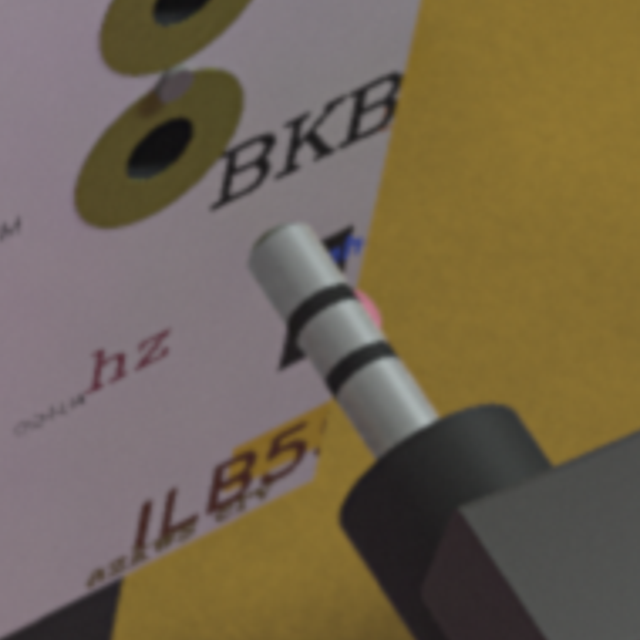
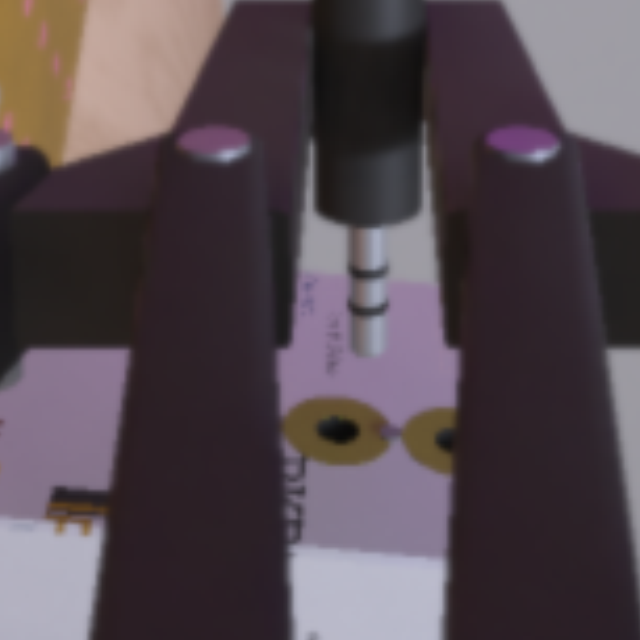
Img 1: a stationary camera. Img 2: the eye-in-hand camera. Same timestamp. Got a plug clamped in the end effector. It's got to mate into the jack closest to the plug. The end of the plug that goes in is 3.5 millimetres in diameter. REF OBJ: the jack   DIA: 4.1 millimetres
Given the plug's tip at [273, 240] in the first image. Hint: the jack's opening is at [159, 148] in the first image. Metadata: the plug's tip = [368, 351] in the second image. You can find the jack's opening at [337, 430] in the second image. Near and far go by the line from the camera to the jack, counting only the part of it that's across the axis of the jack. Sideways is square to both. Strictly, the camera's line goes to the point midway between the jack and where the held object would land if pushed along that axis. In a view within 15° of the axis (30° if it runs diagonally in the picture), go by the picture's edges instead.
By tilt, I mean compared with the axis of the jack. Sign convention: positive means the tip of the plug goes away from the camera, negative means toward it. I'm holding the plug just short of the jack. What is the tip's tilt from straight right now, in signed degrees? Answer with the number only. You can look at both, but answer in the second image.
-5.1

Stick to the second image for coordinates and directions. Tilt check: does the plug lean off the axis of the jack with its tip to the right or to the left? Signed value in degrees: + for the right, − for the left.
+6.6

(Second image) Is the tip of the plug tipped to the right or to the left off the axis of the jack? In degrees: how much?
right, 6.6°
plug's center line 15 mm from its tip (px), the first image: [440, 487]
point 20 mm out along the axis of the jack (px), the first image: [416, 427]
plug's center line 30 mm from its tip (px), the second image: [368, 31]
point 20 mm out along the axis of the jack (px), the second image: [361, 236]
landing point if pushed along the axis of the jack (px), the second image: [357, 432]
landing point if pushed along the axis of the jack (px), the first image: [165, 122]
